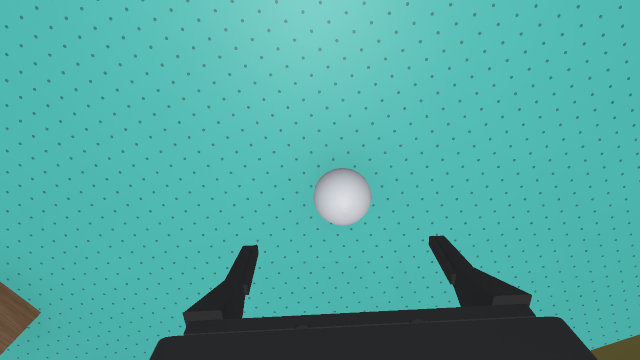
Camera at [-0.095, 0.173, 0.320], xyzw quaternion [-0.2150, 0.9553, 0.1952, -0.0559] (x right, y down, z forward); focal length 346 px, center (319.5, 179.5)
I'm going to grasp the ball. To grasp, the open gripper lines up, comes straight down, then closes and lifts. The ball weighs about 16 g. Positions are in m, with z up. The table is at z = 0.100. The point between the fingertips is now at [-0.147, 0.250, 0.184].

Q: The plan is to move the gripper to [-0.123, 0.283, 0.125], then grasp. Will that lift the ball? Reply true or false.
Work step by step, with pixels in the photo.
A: Open fingertips: [217, 221] and [341, 215]
Their height above the table: 0.025 m
Way in: a finger hits the ball at [344, 220].
Answer: false

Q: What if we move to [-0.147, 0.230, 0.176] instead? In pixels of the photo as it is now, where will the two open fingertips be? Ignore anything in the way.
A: [275, 207] and [445, 199]
